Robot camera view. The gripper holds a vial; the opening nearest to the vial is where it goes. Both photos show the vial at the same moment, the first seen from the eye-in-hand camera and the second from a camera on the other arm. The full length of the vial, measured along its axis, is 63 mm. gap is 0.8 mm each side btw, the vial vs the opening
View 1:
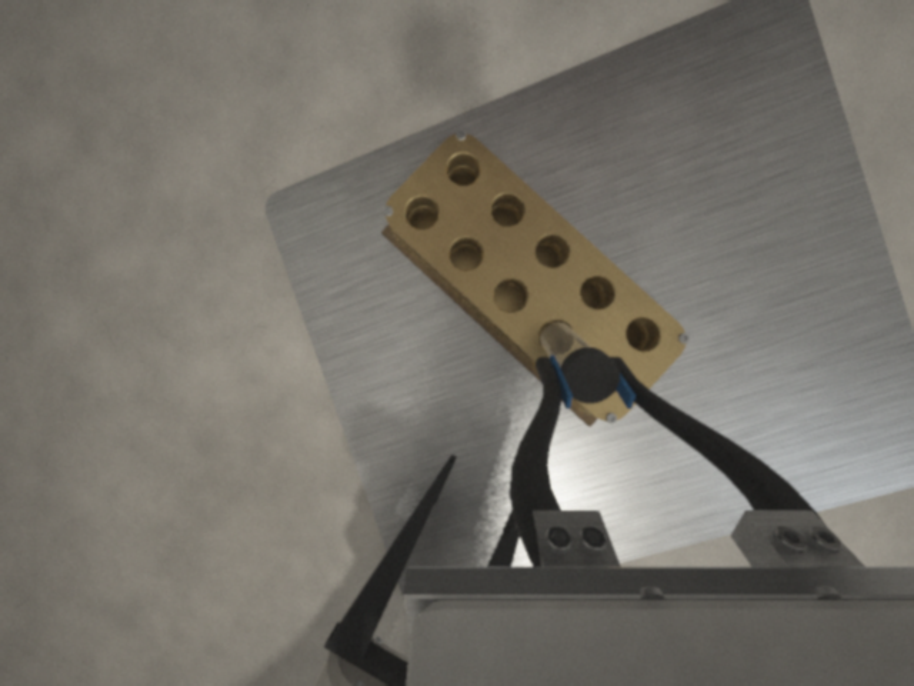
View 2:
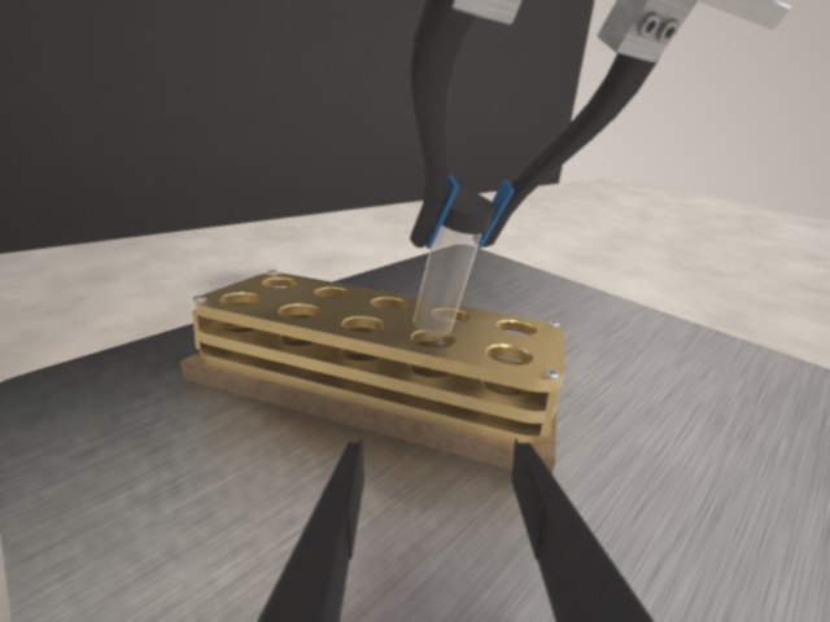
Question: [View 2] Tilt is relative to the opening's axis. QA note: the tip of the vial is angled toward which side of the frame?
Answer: Left

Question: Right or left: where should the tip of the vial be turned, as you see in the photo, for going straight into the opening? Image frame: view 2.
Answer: right

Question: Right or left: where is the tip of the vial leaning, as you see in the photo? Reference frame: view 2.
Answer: left

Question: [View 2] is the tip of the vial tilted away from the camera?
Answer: yes

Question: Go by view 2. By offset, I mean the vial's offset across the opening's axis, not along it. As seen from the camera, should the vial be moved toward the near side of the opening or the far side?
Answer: far

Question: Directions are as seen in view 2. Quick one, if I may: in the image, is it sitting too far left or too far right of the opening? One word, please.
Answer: left
